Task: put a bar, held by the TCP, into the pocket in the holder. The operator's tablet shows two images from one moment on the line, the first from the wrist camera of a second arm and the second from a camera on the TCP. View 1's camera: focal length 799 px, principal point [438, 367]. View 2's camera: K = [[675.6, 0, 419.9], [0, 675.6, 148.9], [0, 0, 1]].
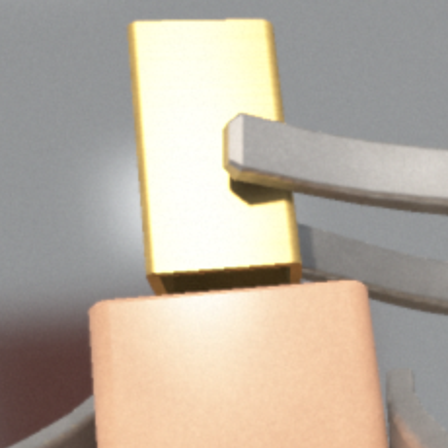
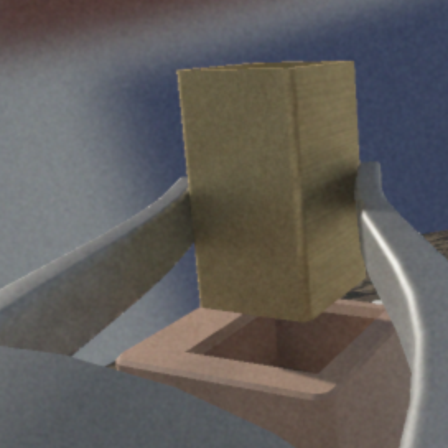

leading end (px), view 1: [230, 292]
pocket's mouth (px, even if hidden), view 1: [231, 339]
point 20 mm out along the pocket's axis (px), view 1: [222, 250]
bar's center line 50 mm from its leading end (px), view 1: [209, 82]
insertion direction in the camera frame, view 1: [0.15, 0.97, -0.20]
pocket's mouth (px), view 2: [291, 329]
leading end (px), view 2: [286, 290]
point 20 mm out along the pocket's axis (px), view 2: [285, 252]
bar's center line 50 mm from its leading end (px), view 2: [271, 86]
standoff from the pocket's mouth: 10.5 mm
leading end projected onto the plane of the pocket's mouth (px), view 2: [290, 330]
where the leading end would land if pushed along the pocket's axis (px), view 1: [234, 339]
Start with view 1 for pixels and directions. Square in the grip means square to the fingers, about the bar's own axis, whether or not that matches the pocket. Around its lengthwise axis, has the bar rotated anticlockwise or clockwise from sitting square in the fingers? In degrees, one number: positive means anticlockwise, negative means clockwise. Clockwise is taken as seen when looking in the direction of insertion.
-23.9
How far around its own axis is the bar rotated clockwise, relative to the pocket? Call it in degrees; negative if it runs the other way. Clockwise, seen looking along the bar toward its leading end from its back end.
0.0
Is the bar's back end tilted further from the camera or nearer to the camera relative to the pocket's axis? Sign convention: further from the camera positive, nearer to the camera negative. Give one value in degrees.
+0.3
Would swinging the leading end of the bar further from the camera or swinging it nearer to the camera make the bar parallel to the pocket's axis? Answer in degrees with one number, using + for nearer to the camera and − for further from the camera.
-0.3
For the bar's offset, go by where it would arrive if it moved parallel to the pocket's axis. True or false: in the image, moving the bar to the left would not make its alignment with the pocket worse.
True
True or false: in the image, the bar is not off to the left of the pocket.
True
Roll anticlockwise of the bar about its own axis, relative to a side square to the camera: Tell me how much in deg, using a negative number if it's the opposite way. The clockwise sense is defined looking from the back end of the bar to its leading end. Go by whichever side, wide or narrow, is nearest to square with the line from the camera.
-2.2
